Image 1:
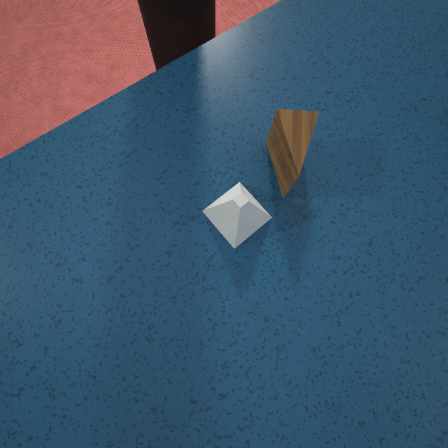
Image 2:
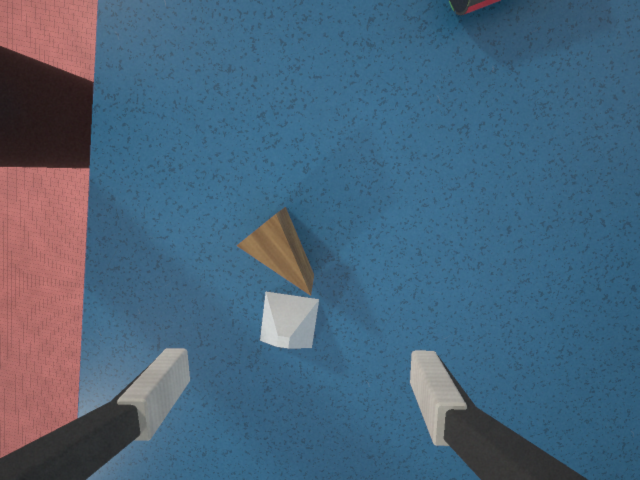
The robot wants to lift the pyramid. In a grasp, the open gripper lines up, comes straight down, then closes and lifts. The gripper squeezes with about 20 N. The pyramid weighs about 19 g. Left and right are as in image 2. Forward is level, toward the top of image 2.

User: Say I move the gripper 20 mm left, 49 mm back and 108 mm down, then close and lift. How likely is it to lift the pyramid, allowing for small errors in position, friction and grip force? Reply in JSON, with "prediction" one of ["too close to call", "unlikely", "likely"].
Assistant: {"prediction": "too close to call"}

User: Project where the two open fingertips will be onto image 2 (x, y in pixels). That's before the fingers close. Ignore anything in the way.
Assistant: [232, 339] and [338, 340]

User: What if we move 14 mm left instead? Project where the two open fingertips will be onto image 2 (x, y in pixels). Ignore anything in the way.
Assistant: [148, 364] and [367, 366]

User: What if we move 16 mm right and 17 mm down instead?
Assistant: [251, 339] and [443, 341]
